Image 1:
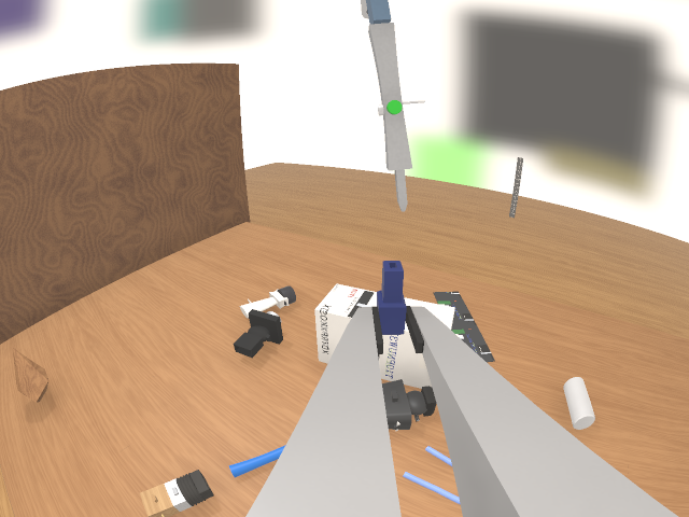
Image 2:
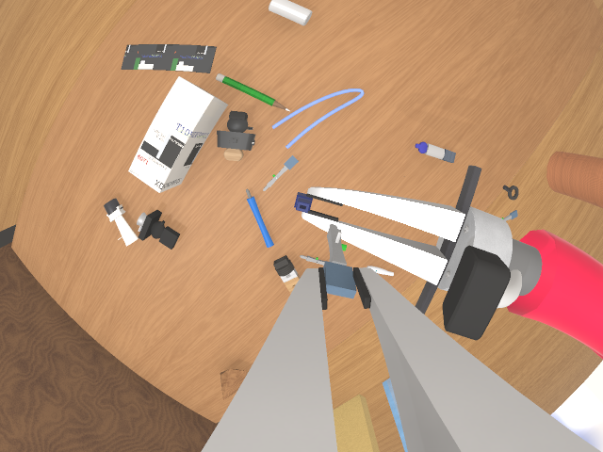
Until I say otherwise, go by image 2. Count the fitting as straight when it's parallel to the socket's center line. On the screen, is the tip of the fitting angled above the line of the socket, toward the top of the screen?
Yes
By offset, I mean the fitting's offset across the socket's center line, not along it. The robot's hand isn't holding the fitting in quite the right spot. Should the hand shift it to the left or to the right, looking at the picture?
It should shift it to the left.
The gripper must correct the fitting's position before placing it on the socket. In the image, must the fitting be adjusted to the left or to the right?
To the left
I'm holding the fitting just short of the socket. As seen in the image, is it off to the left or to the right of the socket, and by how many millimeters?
To the right, 17.6 mm
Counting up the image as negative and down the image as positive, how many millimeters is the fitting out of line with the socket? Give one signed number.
+4.7 mm
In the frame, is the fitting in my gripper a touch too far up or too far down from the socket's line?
down
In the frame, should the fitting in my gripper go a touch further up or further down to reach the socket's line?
up
